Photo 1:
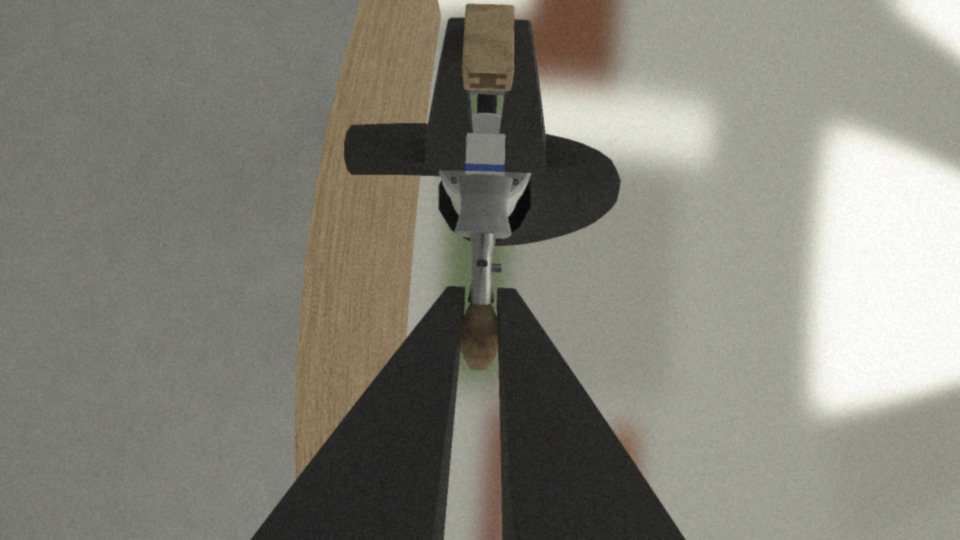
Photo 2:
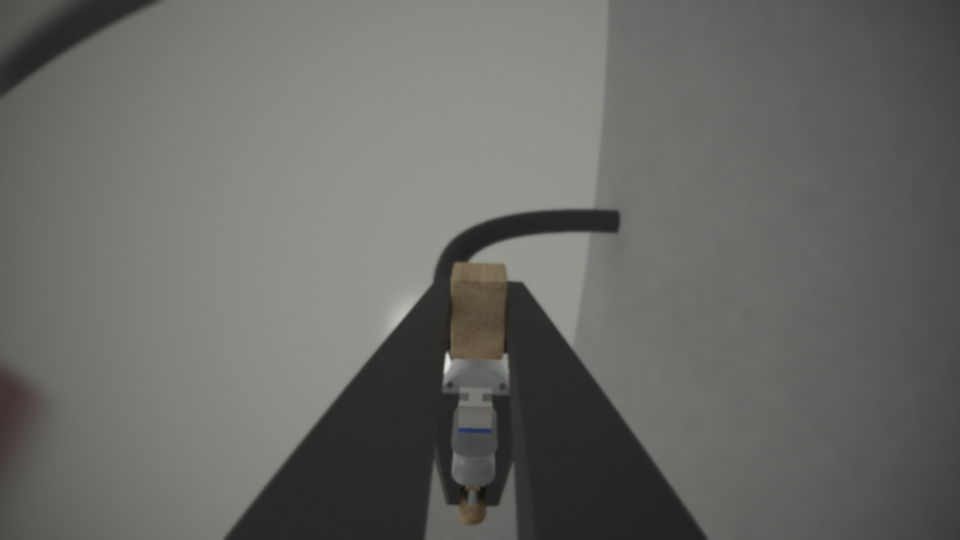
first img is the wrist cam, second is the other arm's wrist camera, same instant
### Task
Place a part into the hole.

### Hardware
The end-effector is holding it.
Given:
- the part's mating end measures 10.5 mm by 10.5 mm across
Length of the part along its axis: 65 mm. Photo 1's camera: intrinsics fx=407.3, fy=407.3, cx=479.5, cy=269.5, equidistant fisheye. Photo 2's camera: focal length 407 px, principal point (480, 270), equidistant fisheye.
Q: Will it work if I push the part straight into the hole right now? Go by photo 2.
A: Yes. It's lined up and straight, so guide it straight in.
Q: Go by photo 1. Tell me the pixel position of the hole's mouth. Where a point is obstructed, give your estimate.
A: (487, 81)
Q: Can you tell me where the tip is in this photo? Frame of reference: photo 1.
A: (485, 138)
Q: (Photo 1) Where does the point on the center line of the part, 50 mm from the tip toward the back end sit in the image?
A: (480, 314)
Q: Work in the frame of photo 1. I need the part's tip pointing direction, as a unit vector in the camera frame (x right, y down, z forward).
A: [0.03, -1.00, -0.02]
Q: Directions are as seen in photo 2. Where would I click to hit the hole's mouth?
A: (477, 347)
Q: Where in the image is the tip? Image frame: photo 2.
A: (475, 397)
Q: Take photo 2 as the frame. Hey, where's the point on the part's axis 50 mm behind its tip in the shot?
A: (472, 495)
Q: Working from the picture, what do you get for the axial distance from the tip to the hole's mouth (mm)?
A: 18.6 mm
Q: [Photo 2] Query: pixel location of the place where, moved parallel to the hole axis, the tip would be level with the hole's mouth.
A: (477, 347)
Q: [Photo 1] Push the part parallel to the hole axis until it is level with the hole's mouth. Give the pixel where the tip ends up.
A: (487, 81)
